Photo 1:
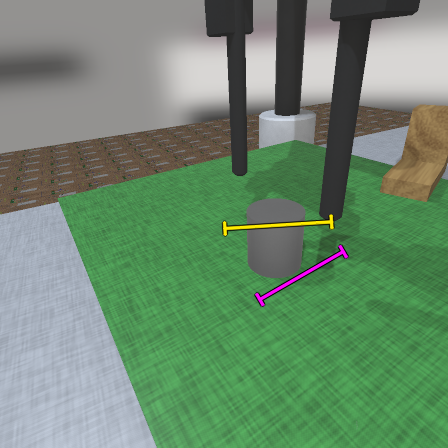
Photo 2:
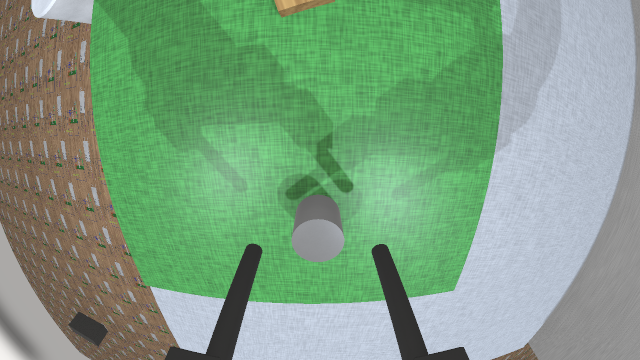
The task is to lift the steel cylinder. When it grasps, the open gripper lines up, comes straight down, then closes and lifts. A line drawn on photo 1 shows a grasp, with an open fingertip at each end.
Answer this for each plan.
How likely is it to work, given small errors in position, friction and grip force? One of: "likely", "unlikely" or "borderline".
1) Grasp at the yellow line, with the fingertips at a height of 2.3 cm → likely
